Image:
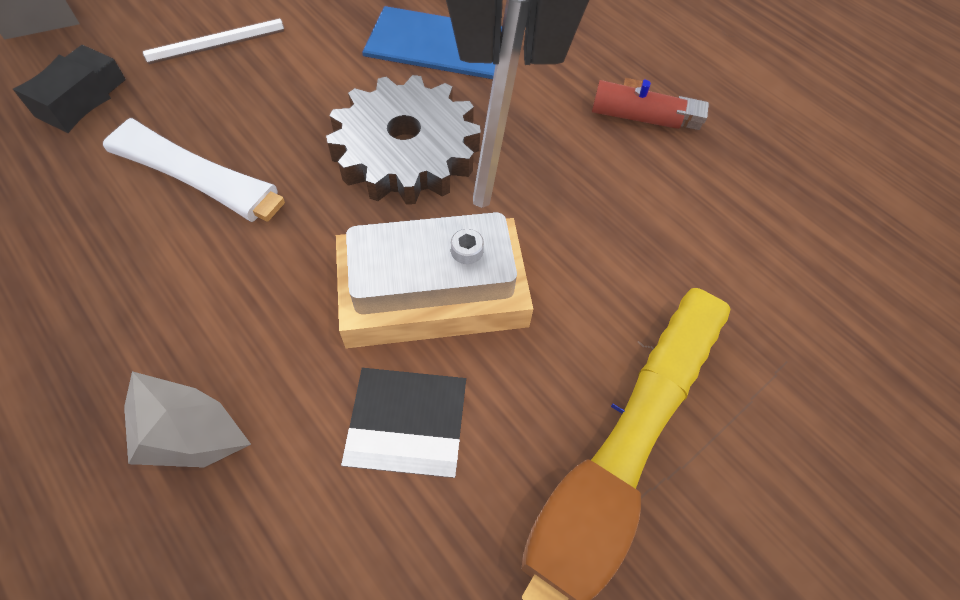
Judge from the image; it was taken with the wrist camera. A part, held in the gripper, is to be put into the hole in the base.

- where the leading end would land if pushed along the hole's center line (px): (479, 230)
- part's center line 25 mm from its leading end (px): (496, 118)
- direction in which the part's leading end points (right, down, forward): [-0.14, 0.63, 0.77]

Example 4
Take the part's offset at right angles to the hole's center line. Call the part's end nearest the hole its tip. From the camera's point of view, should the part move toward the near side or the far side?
Toward the near side.

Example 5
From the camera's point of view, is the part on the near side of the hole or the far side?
The far side.
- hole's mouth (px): (467, 241)

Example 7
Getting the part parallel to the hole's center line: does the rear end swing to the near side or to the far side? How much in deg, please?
10° to the near side

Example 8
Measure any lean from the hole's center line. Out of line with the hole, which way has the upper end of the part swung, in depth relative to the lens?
Away from the lens

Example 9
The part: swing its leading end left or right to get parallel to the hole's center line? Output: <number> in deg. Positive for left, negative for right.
-6
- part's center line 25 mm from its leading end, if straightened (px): (484, 130)
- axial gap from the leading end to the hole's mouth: 12.3 mm
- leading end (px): (481, 202)
